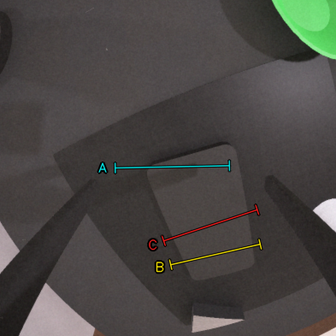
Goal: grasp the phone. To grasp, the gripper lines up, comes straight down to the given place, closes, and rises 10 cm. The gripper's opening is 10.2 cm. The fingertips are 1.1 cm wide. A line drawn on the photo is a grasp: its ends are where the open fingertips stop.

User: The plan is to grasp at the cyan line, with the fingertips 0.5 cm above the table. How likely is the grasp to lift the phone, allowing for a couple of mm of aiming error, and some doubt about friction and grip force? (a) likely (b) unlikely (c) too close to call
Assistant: b
